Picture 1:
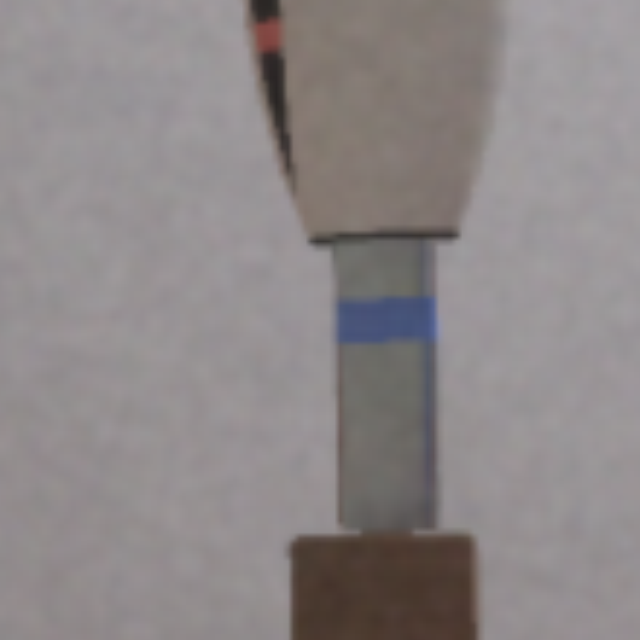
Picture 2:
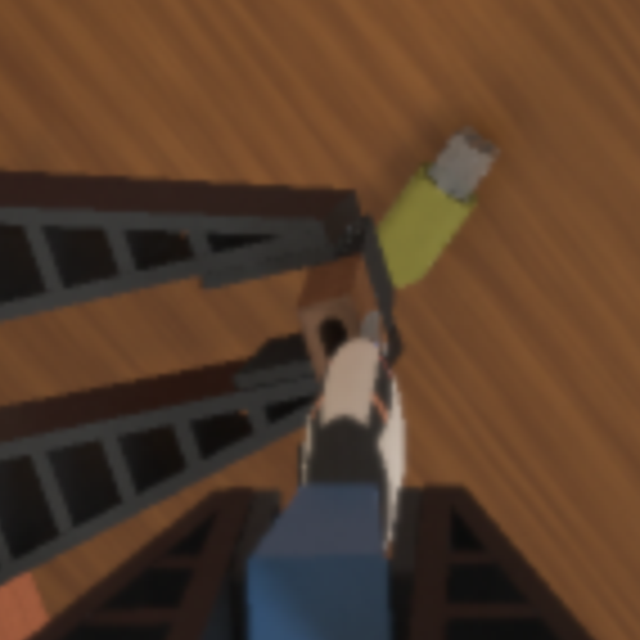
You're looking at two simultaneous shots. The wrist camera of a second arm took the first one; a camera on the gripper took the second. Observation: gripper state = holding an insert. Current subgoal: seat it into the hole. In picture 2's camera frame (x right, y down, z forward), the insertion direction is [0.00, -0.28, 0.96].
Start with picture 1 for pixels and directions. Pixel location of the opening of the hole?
[385, 533]

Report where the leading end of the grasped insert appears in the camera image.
[390, 531]

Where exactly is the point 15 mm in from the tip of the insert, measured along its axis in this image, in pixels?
[384, 252]

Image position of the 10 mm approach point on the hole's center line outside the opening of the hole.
[380, 343]

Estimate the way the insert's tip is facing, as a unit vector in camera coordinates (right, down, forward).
[0.02, 1.00, 0.06]

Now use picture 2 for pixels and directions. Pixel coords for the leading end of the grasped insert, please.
[374, 339]

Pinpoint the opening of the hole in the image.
[337, 349]

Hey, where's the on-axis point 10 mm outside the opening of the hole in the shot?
[330, 381]

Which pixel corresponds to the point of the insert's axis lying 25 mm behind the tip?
[360, 424]

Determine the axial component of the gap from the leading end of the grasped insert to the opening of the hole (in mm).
0.2

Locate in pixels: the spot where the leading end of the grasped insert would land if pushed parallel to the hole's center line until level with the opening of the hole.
[374, 339]

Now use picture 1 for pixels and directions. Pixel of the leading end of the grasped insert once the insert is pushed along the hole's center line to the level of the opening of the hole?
[390, 534]

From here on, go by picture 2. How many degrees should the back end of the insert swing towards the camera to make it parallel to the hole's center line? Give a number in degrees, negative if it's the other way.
0

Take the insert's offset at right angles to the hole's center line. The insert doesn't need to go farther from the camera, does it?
Yes, it does.

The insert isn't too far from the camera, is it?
No, it isn't.

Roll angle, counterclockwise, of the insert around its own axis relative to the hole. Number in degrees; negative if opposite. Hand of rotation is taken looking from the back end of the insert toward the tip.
-15

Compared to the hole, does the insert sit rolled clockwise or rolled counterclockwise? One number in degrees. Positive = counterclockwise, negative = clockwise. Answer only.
-15
